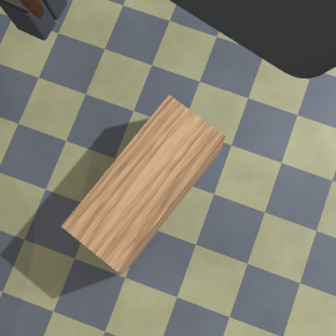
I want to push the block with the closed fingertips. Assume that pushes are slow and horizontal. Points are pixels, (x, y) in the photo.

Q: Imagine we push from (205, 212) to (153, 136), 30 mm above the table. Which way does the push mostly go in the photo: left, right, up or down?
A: up

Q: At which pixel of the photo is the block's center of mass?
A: (146, 185)

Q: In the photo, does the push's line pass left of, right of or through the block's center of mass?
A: Right of it

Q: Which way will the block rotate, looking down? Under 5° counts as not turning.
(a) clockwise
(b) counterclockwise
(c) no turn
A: b
